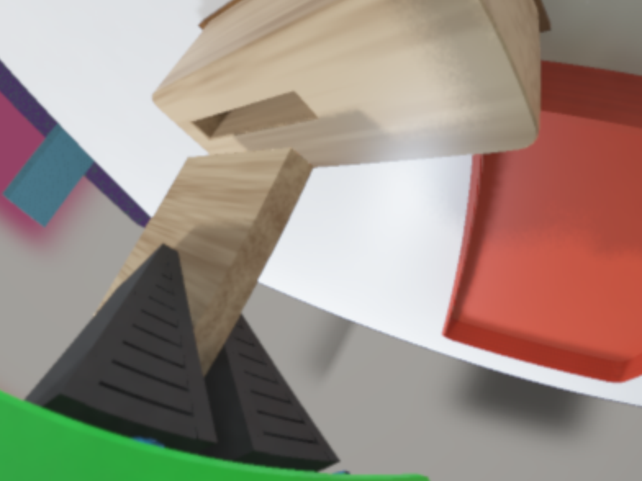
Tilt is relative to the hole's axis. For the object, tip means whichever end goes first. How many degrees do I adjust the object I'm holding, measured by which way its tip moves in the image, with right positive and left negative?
3°
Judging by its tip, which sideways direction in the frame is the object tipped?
Left
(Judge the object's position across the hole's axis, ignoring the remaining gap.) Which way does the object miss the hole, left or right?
right
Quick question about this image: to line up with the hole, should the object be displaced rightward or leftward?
It should be displaced leftward.
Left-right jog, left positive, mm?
4 mm
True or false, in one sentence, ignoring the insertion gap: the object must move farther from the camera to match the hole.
True, it must move farther from the camera.
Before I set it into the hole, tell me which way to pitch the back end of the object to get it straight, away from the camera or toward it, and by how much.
Toward the camera by 5°
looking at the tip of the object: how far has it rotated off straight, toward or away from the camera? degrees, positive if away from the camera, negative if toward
-5°
